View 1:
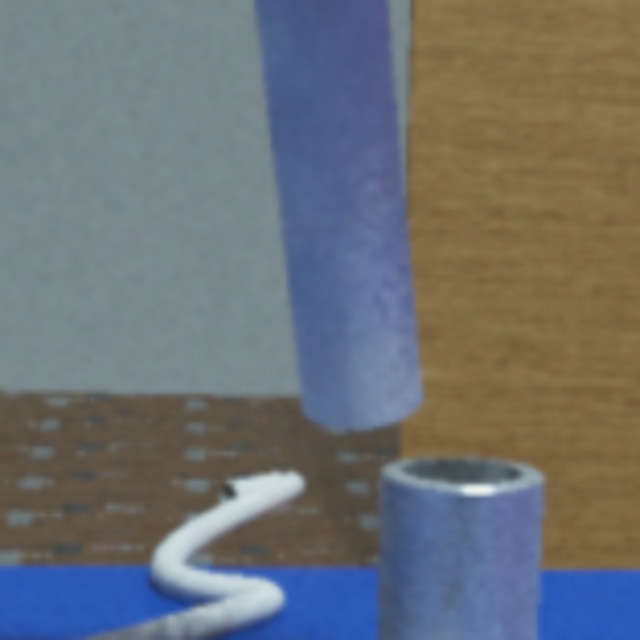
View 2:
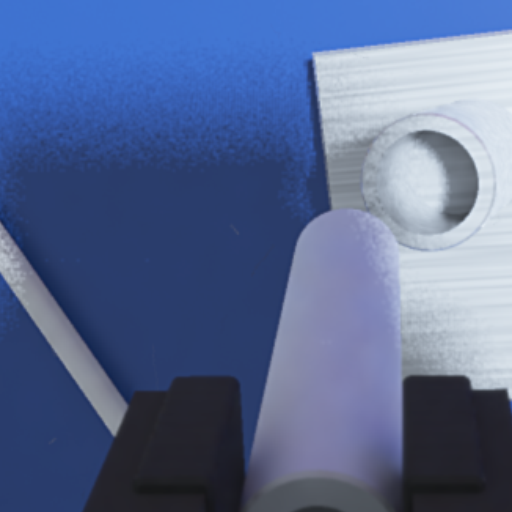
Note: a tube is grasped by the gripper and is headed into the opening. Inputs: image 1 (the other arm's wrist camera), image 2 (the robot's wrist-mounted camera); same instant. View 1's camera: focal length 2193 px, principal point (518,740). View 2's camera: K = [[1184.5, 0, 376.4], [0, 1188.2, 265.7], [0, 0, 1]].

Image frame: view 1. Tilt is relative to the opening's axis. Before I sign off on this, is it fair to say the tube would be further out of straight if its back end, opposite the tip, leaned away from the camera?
No
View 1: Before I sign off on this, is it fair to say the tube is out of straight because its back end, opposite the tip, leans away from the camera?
No
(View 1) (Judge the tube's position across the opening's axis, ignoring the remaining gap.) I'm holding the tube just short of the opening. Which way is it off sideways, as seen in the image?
Left.
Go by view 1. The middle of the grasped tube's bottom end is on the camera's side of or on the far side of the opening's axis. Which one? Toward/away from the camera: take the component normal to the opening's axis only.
far side
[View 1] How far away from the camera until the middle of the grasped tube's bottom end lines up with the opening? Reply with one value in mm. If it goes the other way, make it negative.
-7.3
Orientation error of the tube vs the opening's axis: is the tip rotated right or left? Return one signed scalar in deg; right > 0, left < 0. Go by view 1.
6
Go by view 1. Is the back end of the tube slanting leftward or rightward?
It slants leftward.
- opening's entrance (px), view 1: (462,471)
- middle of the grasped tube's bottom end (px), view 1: (362,402)
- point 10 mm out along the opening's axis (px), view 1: (465,396)
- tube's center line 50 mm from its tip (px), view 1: (324,28)
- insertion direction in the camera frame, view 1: [-0.04, 0.95, 0.31]
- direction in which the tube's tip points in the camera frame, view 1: [0.05, 0.83, 0.56]
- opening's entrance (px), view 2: (426,183)
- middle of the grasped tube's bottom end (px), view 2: (347,258)
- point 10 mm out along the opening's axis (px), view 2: (412,191)
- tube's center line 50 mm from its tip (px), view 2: (331,415)
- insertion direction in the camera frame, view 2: [0.25, -0.19, 0.95]
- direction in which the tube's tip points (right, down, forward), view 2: [0.01, -0.36, 0.93]
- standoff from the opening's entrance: 7.6 mm
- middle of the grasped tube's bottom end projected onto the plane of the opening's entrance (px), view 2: (360,249)
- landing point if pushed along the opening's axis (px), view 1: (361,458)
